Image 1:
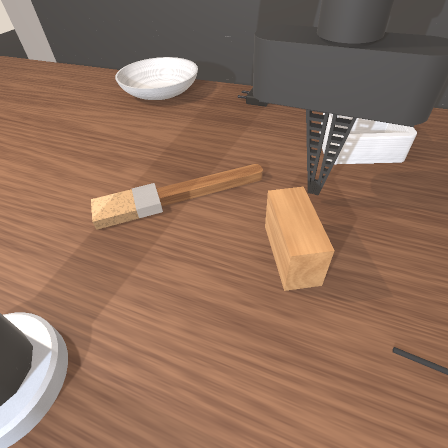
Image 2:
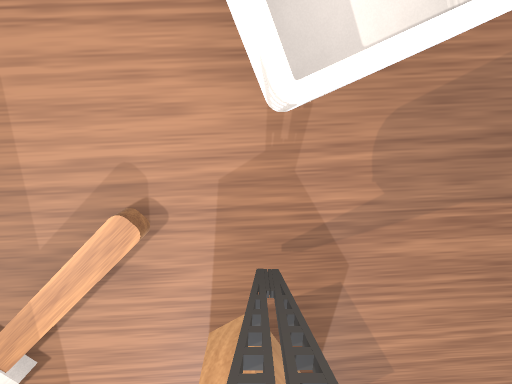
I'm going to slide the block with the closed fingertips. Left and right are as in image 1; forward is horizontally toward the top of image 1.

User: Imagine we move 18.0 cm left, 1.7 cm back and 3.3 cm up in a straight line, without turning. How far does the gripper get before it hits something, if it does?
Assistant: All the way
